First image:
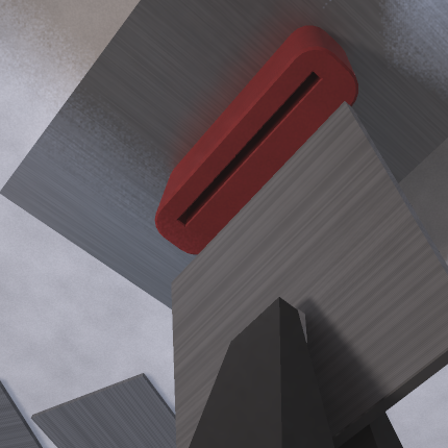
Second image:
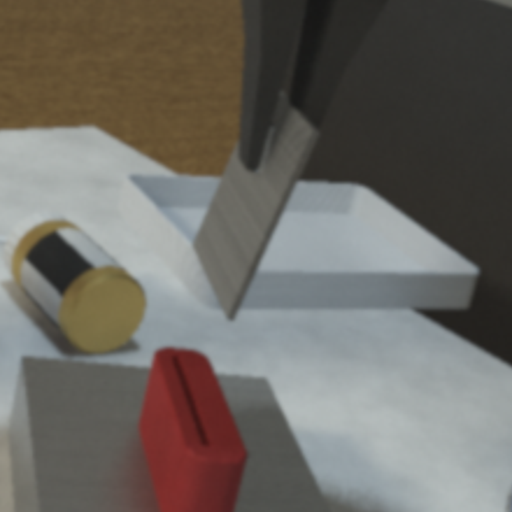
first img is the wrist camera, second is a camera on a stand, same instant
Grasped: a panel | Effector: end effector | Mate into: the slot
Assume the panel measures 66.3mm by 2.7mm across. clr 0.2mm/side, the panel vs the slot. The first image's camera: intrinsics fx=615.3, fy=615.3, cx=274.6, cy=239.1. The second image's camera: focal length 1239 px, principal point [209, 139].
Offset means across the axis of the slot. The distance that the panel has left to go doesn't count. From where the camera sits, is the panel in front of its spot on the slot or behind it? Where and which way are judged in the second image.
behind
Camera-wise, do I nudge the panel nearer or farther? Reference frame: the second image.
nearer
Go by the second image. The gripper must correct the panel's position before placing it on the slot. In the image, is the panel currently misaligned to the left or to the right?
To the left
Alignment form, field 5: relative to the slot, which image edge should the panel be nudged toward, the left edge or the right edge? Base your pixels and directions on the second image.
Right edge
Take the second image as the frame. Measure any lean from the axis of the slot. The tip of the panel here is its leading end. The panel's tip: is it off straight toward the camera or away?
Toward, by 4°.
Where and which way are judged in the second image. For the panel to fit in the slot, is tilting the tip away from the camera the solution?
Yes
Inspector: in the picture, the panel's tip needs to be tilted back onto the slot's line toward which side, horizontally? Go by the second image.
Right
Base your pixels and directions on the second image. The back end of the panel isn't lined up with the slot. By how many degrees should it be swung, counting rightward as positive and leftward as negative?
-11°
